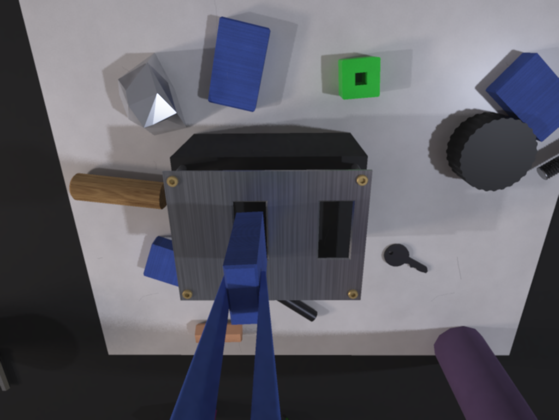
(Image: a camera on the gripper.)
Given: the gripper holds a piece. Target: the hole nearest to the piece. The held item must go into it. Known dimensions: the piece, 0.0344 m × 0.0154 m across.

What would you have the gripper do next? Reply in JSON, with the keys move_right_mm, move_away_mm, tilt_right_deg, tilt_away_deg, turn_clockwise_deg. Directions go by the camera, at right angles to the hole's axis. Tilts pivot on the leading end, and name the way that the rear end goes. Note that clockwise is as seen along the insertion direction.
{"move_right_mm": -1.6, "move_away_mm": -1.5, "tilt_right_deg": -1, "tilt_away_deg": -1, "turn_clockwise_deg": 3}
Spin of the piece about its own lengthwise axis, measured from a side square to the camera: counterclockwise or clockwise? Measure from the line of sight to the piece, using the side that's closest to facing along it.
counterclockwise
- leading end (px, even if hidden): (252, 237)
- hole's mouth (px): (250, 231)
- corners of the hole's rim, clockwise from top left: (232, 202), (265, 202), (267, 258), (236, 259)
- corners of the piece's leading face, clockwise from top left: (238, 213), (260, 212), (265, 259), (244, 260)
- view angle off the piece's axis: 30°
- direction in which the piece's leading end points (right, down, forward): [0.01, -0.43, 0.90]
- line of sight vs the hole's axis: 27°
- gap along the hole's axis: 3.6 mm
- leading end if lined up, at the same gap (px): (250, 234)
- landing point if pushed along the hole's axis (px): (252, 234)
